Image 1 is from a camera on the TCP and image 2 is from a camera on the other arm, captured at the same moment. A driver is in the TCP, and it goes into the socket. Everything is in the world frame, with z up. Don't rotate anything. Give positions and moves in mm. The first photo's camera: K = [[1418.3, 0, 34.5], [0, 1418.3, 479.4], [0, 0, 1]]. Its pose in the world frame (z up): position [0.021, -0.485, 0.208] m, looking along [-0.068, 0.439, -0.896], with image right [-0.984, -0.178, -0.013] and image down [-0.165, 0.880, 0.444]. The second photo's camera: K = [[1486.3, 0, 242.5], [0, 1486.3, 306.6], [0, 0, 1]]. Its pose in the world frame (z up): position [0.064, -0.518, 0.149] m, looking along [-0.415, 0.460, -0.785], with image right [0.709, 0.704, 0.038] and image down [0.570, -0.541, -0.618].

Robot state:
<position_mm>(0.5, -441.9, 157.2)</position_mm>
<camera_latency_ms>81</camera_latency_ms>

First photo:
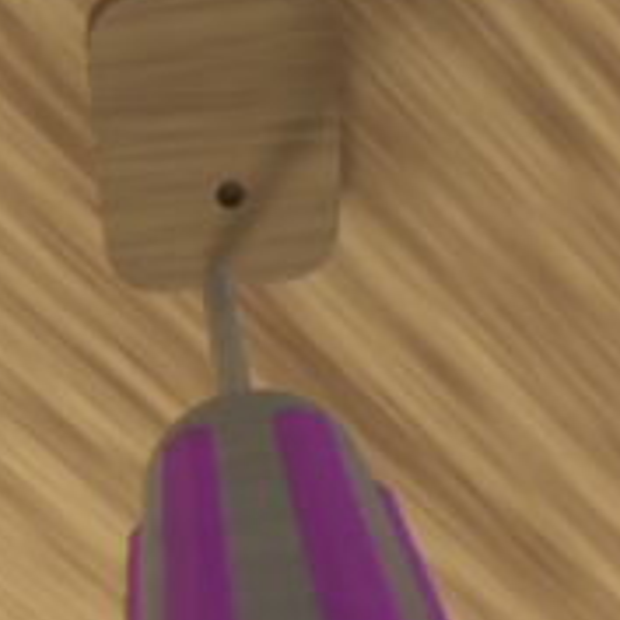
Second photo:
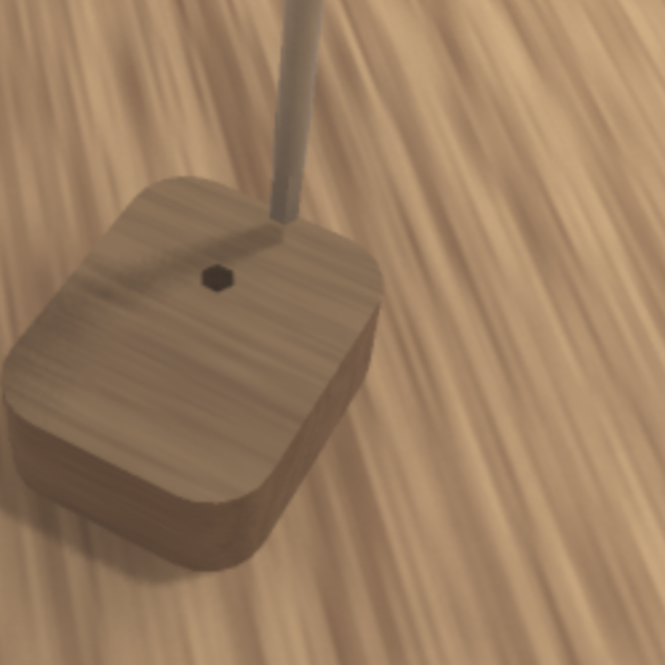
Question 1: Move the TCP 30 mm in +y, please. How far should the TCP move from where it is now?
(0.0, 30.0, 0.0)

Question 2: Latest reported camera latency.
81 ms

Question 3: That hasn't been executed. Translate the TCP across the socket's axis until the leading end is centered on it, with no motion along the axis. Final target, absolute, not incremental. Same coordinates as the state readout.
(0.1, -452.3, 157.2)
